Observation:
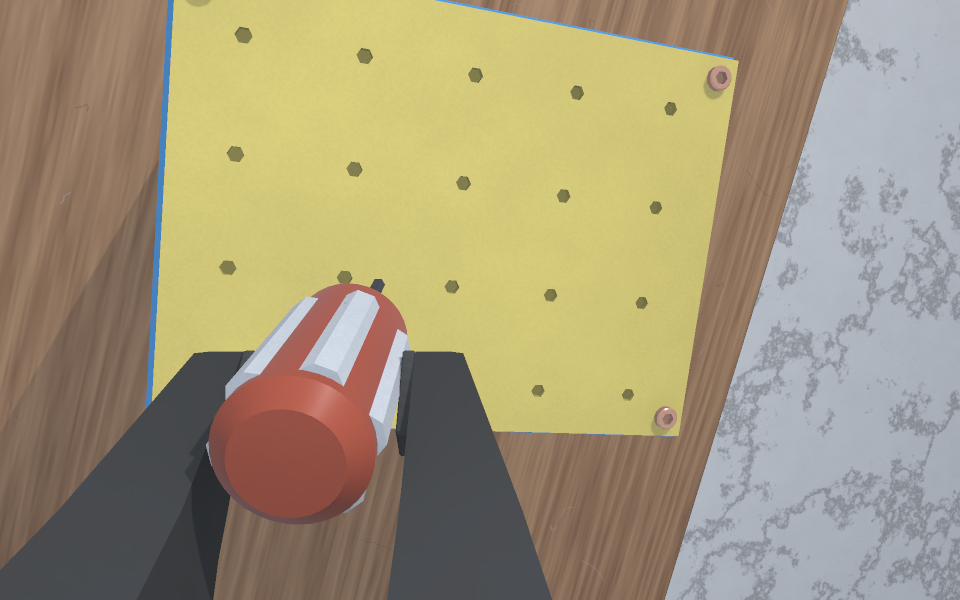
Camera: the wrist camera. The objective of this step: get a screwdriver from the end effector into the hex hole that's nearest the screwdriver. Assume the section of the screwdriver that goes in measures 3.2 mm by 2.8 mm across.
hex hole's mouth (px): (344,277)
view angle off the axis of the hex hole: 8°
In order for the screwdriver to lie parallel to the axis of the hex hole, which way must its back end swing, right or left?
right
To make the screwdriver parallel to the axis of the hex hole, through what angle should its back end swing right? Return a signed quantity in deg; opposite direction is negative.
+15
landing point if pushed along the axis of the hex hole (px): (375,280)
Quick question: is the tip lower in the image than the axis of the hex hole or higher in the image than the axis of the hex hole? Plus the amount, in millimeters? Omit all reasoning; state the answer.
1.0 mm lower
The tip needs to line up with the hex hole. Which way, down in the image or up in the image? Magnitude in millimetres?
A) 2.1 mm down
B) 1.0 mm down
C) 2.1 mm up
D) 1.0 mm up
D
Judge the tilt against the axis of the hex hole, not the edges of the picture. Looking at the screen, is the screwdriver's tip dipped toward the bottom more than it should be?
No
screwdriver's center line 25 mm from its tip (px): (361,317)
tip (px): (378,284)
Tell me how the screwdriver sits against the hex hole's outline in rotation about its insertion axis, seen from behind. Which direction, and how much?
Counterclockwise, 8 degrees
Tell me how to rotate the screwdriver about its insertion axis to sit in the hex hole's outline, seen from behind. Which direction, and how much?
Clockwise, 8 degrees
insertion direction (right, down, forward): [-0.26, -0.16, 0.95]
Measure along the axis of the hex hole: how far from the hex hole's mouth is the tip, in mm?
Can't tell exactly from nearly end-on: about 0 to 16 mm. A look from the side would settle it.
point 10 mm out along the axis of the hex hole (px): (348,283)
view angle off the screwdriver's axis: 17°
